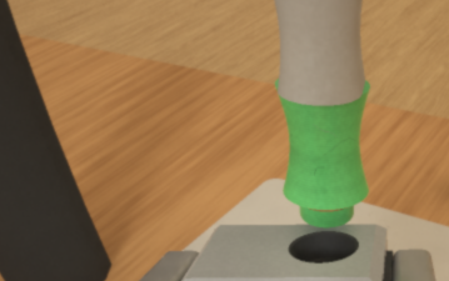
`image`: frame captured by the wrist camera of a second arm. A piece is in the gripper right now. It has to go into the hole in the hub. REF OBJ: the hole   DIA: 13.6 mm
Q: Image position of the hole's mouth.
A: (323, 246)
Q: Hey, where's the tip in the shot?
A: (327, 214)
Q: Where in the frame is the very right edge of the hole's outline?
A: (356, 243)
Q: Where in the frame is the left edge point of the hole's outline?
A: (290, 249)
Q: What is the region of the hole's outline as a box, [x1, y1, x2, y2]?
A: [290, 231, 356, 262]
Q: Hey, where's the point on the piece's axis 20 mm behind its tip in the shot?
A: (324, 129)
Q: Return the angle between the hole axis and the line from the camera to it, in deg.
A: 63°
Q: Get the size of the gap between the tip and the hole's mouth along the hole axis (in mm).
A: 1.4 mm
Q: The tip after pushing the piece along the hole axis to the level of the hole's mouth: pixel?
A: (327, 220)
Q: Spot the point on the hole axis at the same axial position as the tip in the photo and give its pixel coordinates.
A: (323, 240)
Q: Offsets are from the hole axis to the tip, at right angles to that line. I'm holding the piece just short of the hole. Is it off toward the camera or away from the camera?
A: It's off away from the camera.
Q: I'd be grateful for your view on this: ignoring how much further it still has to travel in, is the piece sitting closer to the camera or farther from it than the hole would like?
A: farther
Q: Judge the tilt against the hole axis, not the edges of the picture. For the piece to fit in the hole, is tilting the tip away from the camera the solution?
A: No
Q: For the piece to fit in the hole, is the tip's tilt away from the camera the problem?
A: Yes
